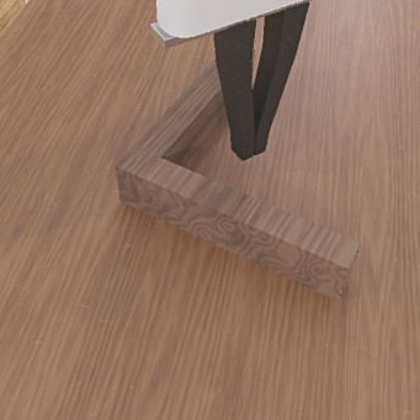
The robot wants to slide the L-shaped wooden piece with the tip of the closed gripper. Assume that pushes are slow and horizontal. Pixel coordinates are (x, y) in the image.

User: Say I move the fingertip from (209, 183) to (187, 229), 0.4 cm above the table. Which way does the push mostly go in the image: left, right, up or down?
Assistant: down

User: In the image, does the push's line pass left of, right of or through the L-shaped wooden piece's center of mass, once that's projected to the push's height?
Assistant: Through it

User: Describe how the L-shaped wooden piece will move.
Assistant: It slides along with almost no turn.
